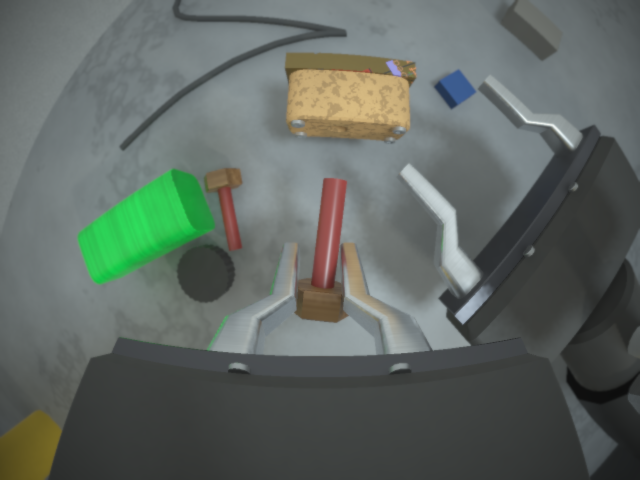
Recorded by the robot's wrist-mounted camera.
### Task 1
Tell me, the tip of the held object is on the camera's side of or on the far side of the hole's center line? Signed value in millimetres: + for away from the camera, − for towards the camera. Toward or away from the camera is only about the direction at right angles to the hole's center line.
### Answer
-25.0
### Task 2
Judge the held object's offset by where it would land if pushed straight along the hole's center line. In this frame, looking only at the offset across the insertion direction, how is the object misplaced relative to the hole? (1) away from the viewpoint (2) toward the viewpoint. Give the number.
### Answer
2
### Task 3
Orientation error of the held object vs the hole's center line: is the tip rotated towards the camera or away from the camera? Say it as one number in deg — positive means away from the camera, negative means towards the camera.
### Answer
1
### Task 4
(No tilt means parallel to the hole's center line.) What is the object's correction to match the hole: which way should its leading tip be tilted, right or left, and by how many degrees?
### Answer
Left, 4 degrees
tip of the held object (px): (335, 180)
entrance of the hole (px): (337, 128)
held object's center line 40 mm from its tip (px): (321, 292)
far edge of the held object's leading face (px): (335, 181)
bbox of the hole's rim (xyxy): [327, 125, 347, 131]
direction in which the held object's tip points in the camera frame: [0.12, -0.99, -0.06]
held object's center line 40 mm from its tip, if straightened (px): (329, 292)
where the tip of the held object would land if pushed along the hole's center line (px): (337, 108)
